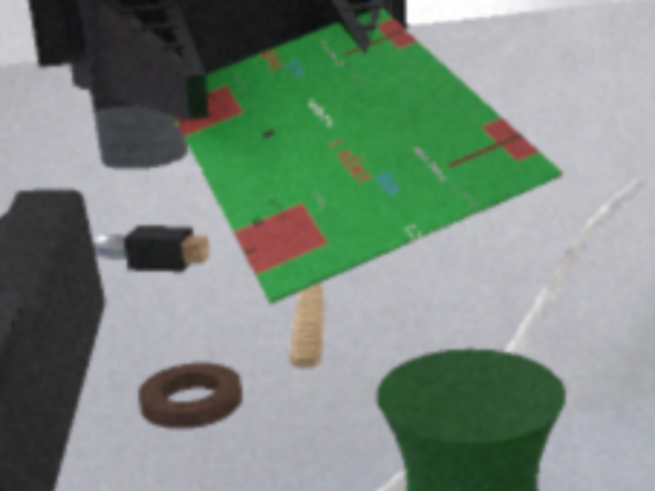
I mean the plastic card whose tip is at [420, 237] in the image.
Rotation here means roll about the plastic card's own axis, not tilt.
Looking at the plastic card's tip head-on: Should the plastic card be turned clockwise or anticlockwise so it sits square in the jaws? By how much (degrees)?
16° clockwise
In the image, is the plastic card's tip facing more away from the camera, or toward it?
toward
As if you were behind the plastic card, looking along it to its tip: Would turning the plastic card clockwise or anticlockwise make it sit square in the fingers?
anticlockwise
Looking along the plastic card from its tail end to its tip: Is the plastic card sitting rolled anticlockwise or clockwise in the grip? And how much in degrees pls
16° clockwise
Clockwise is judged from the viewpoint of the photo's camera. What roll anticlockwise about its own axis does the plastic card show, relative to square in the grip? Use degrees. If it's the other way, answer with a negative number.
16
